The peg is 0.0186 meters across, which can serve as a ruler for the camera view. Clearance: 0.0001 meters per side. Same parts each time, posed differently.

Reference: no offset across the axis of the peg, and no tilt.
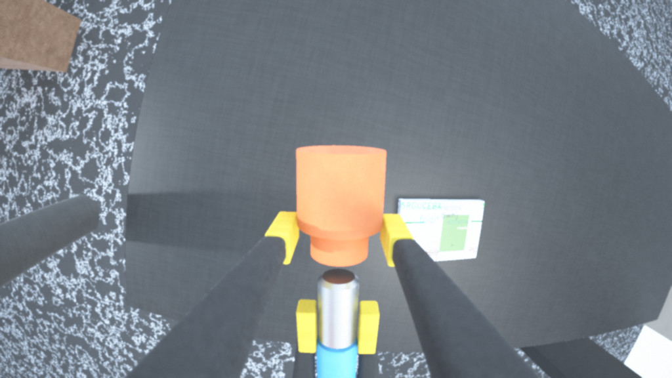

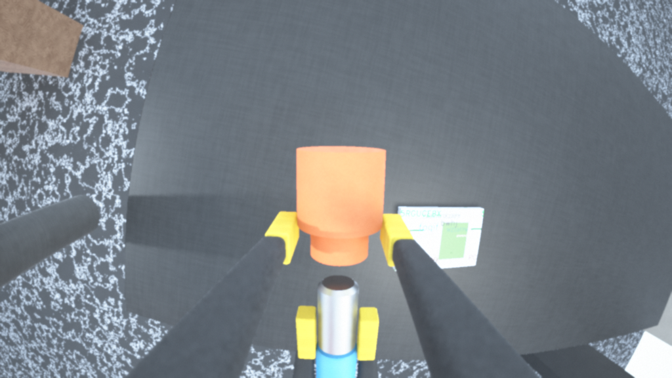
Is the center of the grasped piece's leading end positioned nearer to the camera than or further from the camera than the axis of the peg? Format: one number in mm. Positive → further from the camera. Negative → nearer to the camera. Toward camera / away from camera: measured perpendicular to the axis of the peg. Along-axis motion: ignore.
0.0
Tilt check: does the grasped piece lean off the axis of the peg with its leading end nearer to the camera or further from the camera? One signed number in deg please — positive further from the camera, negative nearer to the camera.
0
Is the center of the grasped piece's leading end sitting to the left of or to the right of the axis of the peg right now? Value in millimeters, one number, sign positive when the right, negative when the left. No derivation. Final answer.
0.1
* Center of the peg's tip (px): (338, 282)
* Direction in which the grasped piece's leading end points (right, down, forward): [-0.02, 0.98, 0.21]

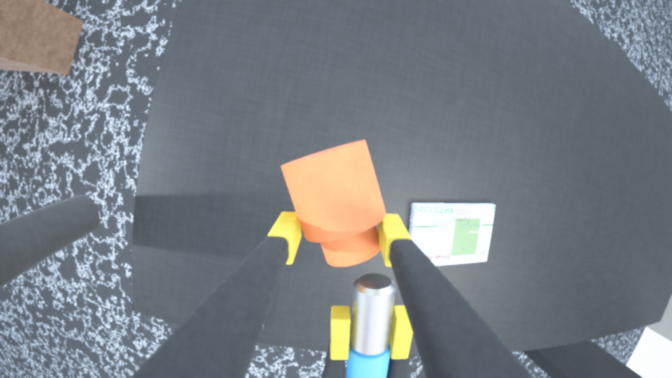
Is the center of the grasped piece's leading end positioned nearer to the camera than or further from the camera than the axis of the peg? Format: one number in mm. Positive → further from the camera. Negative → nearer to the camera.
2.2
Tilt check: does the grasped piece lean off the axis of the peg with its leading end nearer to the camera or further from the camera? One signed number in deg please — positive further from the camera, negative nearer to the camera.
0
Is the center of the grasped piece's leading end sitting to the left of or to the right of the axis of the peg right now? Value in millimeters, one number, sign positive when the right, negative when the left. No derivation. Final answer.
-9.8
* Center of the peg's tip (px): (375, 281)
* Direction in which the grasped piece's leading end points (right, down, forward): [0.29, 0.94, 0.18]

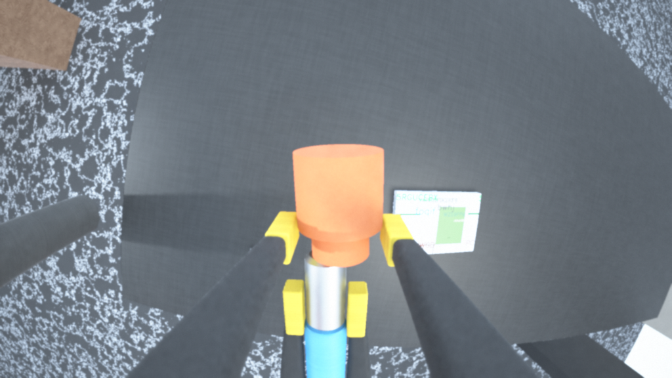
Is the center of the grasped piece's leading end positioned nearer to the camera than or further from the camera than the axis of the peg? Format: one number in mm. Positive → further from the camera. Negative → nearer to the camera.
-1.2
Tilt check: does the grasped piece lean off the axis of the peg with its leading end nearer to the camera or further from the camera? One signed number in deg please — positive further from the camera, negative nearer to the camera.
3
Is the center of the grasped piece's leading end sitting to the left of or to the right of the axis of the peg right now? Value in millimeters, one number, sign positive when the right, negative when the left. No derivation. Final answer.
6.5
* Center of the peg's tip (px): (325, 253)
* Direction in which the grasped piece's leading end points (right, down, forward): [0.02, 0.96, 0.29]

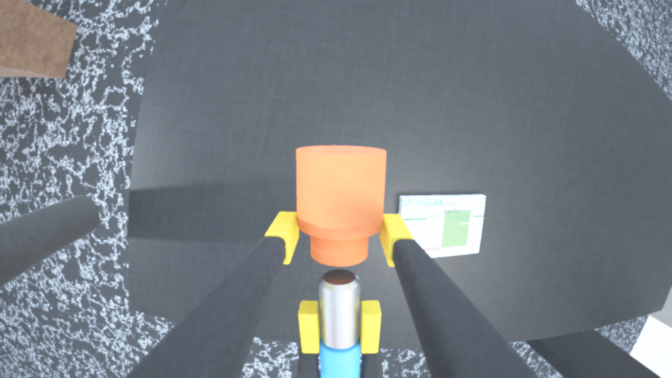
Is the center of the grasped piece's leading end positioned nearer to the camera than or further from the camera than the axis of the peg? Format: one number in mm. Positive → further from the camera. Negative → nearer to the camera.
-0.1
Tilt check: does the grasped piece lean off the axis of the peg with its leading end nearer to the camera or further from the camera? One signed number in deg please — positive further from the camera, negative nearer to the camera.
-1
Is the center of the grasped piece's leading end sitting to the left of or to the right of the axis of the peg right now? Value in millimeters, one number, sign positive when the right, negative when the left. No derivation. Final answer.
0.0
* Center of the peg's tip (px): (339, 276)
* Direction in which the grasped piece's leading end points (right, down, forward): [-0.02, 0.97, 0.24]

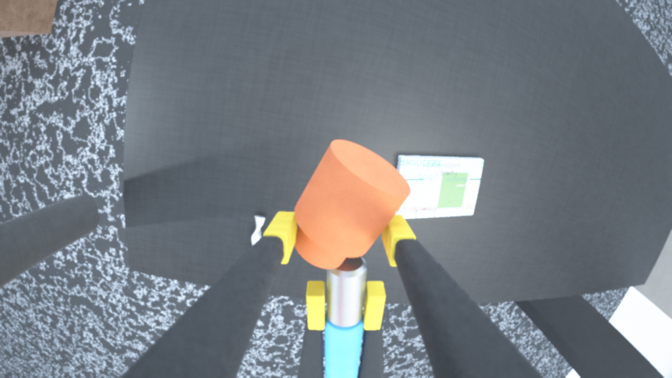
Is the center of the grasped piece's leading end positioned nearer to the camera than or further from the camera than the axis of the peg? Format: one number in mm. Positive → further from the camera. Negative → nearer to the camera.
-1.2
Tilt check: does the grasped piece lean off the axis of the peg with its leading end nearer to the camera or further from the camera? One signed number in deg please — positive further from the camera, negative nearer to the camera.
4
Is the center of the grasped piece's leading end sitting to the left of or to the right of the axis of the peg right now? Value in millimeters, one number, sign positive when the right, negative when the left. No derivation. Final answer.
-13.0
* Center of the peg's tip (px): (347, 261)
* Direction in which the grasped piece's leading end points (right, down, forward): [-0.48, 0.76, 0.43]

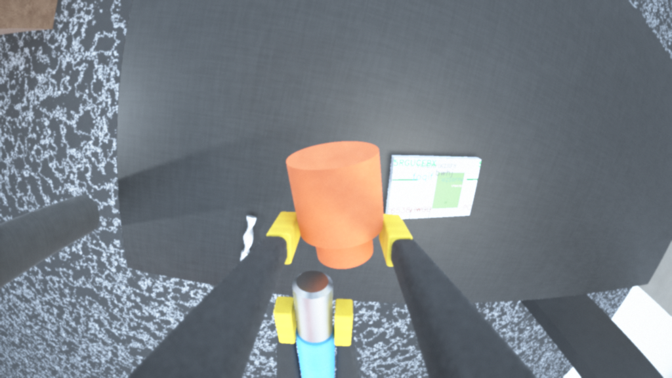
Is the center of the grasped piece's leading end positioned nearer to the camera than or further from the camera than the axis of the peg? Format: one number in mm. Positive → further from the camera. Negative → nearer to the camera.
4.5
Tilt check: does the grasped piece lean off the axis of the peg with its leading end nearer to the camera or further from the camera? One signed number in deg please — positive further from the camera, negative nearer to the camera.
-4
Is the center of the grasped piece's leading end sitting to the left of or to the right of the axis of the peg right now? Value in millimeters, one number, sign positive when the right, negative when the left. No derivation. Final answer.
14.6
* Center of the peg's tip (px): (312, 281)
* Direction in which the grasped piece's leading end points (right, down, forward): [0.12, 0.91, 0.40]

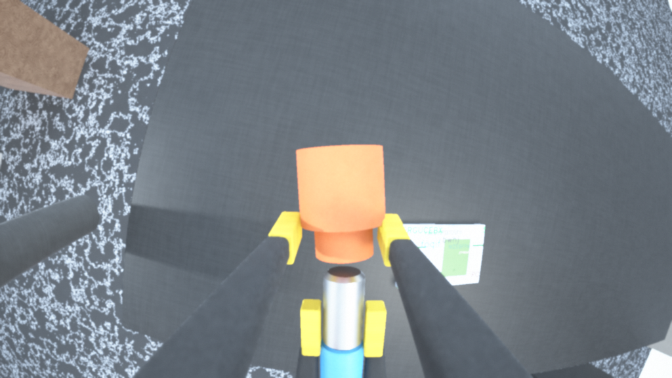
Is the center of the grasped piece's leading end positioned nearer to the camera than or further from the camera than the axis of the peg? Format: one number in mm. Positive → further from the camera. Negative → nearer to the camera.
-2.3
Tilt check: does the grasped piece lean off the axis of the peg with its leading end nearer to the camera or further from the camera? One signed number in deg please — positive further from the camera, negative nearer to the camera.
-1
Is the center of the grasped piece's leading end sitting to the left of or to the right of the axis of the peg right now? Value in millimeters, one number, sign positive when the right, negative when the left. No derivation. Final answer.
-0.1
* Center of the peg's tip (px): (344, 271)
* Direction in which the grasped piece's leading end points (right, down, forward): [0.05, 0.99, 0.09]
